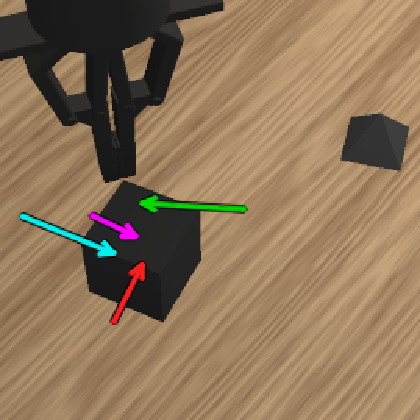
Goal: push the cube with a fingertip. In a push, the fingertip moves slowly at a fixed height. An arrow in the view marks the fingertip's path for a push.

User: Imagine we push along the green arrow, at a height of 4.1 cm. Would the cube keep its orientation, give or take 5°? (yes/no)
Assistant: no
